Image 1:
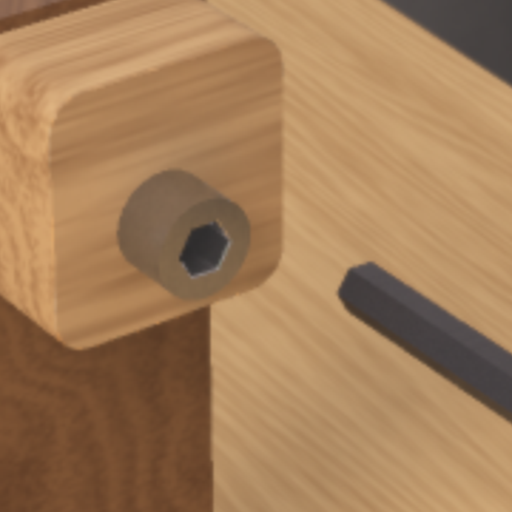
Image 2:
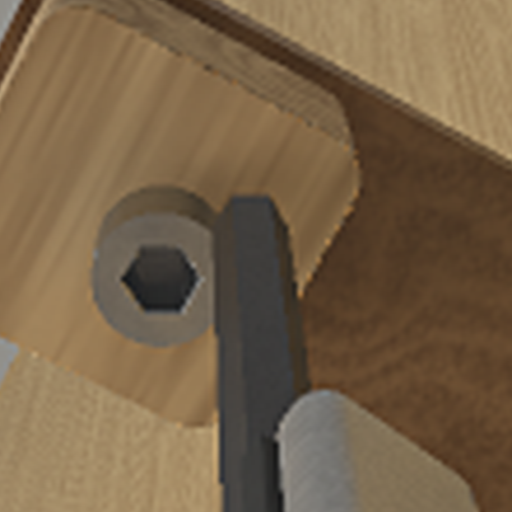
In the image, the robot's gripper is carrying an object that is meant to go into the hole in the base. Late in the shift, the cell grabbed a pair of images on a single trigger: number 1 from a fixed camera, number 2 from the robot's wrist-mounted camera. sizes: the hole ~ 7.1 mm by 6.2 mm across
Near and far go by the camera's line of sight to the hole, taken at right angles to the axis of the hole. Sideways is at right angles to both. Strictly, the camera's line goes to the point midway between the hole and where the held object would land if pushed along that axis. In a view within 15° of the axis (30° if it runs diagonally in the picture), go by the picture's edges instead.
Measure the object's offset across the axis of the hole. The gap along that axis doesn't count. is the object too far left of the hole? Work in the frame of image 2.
no
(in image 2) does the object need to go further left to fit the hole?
yes
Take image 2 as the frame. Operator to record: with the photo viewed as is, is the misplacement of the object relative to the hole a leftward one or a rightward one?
Rightward
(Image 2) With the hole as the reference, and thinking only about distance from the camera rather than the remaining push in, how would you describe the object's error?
Closer to the camera than the target
